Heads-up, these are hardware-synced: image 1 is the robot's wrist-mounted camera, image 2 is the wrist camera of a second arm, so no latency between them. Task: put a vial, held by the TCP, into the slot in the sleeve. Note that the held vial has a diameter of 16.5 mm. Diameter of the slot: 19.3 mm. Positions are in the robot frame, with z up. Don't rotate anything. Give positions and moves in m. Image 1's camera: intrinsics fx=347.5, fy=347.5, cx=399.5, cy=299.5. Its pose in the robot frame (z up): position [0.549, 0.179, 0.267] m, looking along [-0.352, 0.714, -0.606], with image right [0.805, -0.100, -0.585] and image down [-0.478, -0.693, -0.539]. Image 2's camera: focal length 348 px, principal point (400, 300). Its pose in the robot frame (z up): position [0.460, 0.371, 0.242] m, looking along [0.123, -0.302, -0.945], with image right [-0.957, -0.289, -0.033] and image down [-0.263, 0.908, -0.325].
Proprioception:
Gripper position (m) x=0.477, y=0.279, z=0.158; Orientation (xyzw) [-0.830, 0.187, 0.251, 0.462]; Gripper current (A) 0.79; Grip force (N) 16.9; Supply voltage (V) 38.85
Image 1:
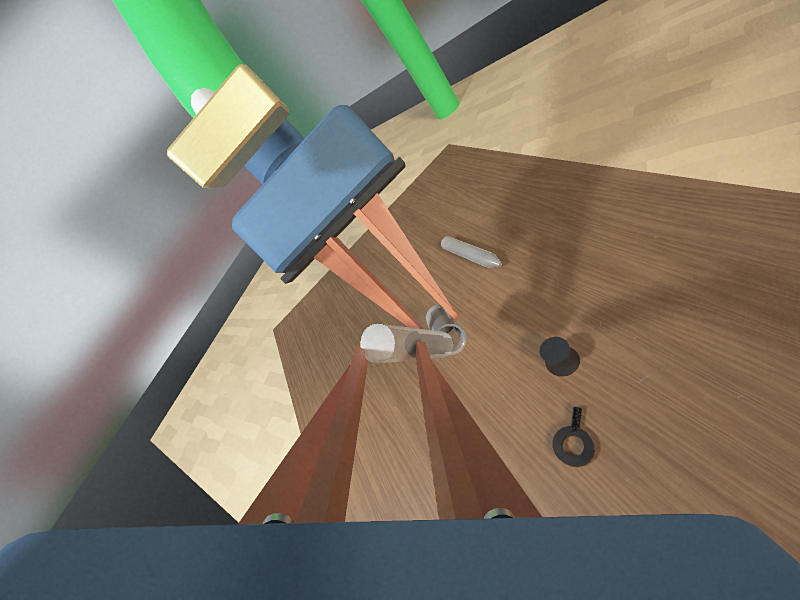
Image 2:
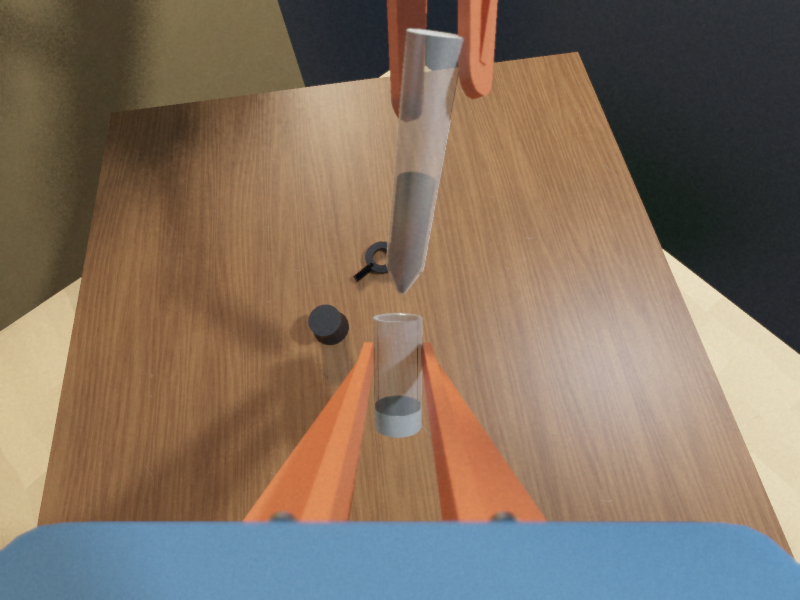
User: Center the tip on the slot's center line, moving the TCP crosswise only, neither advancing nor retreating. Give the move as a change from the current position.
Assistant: x=0.002, y=-0.001, z=-0.003
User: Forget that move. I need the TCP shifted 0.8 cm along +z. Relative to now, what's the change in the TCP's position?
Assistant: x=0.000, y=0.000, z=0.008
